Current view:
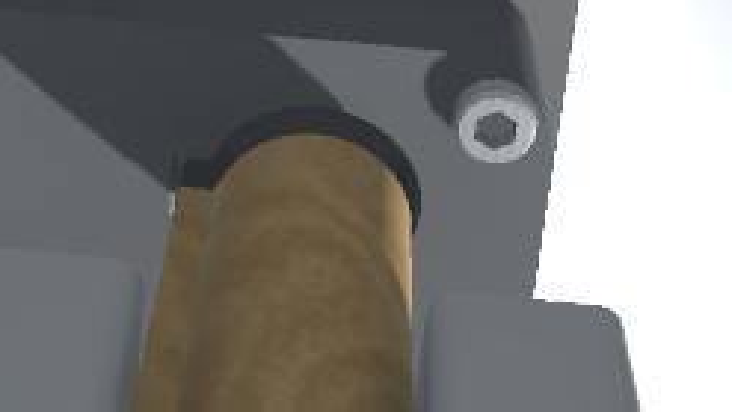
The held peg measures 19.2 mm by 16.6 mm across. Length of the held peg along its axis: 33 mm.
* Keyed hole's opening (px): (311, 200)
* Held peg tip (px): (310, 221)
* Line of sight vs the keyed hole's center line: 37 degrees
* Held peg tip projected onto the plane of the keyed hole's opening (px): (312, 196)
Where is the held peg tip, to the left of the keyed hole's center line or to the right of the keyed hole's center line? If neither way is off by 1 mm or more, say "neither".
neither
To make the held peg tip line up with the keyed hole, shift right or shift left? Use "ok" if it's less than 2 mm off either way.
ok
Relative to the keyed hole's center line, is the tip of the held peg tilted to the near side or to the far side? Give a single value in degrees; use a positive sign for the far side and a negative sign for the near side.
0
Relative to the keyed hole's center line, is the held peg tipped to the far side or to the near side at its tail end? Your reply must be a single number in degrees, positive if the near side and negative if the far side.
0
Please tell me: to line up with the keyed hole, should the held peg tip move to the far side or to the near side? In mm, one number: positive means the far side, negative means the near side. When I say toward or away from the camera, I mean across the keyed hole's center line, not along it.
0
